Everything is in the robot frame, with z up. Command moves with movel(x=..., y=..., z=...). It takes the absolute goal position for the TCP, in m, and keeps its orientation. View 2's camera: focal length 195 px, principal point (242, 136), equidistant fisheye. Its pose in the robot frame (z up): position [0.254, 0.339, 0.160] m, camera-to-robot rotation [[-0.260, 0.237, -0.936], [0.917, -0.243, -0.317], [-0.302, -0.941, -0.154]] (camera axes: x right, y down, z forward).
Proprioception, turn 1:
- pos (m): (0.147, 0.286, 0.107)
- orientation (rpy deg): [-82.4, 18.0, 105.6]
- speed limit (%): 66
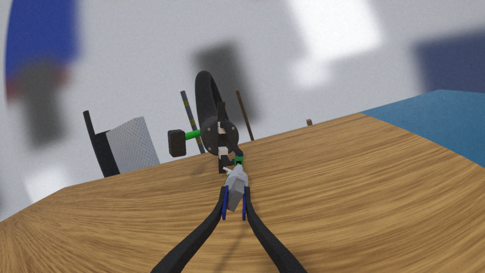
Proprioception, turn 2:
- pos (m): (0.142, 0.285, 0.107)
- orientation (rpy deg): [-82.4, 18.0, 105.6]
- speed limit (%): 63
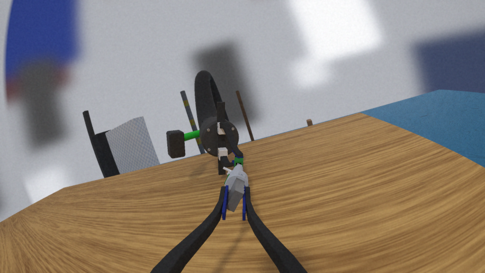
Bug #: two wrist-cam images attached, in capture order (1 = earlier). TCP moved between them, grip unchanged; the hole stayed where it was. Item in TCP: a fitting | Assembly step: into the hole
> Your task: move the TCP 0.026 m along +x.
movel(x=0.168, y=0.285, z=0.107)

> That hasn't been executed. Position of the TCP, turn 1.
(0.147, 0.286, 0.107)

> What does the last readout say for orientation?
[-82.4, 18.0, 105.6]
